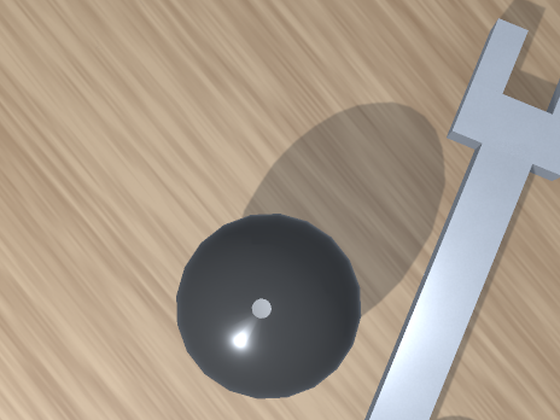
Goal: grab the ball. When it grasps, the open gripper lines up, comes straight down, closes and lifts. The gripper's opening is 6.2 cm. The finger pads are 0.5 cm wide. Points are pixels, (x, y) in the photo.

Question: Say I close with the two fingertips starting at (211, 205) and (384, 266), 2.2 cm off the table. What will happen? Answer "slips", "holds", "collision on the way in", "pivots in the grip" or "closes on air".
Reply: slips
